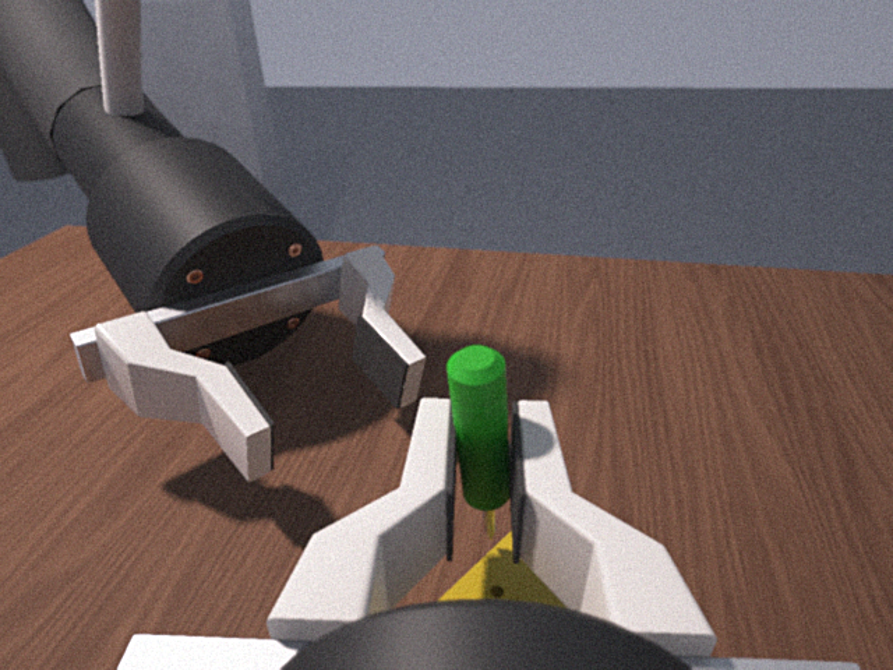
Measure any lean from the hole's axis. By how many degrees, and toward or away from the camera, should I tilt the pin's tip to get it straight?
6 degrees, toward the camera.

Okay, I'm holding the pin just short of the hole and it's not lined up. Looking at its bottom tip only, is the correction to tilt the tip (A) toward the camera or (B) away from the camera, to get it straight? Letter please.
A

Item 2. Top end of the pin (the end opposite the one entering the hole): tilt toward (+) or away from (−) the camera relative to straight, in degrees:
6°

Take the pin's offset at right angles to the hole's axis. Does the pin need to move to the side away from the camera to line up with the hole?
No

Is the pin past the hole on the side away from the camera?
Yes

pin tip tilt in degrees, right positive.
3

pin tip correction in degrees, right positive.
-3

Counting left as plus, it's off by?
1.6 mm

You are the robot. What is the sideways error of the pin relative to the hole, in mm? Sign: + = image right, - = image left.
-1.6 mm
